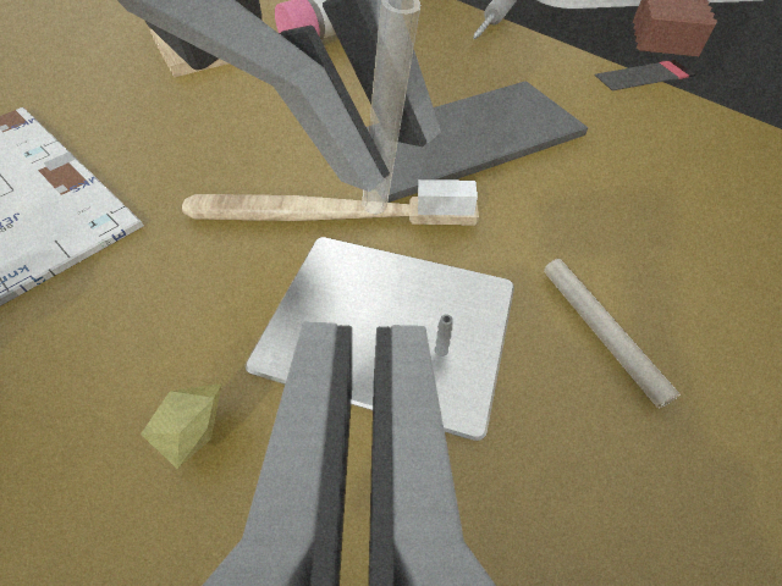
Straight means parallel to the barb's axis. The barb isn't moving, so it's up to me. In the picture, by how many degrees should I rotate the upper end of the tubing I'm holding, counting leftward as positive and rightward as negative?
7.6°
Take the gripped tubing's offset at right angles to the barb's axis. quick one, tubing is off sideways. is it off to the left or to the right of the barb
to the left
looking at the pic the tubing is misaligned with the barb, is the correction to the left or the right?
to the right
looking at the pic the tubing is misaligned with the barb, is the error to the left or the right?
to the left
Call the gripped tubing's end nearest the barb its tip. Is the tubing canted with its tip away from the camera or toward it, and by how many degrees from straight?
Tip away from the camera, 7.1°
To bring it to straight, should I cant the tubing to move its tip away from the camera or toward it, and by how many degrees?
Tip toward the camera, 7.1°
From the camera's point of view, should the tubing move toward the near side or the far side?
Toward the near side.
